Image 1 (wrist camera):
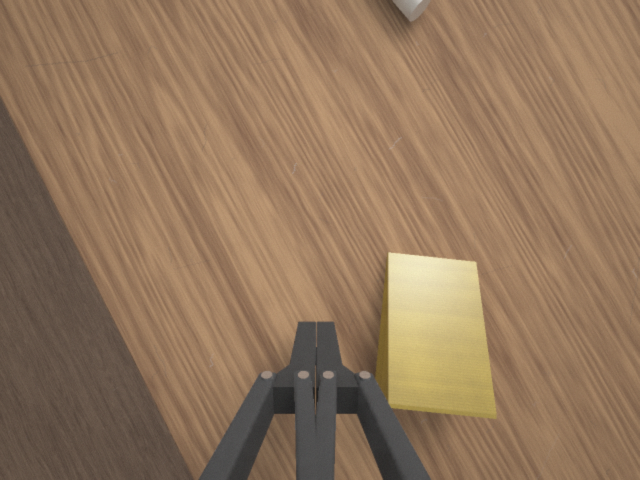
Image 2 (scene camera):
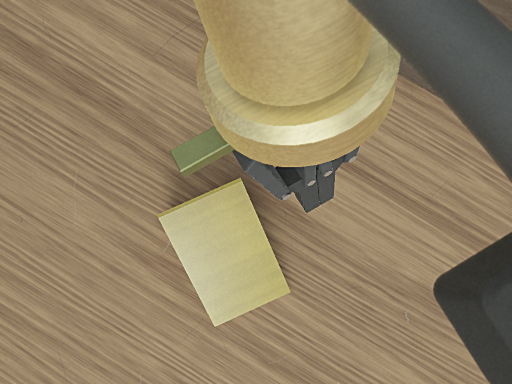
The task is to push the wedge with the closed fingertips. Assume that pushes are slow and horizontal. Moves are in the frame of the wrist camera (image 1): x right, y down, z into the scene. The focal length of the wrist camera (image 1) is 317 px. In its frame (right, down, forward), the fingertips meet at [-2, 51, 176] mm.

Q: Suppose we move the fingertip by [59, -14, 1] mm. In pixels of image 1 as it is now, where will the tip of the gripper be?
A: [422, 306]

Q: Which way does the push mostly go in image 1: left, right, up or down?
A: right

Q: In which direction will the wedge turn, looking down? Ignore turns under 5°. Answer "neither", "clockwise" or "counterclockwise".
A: clockwise

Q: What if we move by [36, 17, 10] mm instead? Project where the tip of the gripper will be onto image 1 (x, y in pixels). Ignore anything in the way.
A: [377, 357]

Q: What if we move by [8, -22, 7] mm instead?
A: [329, 291]
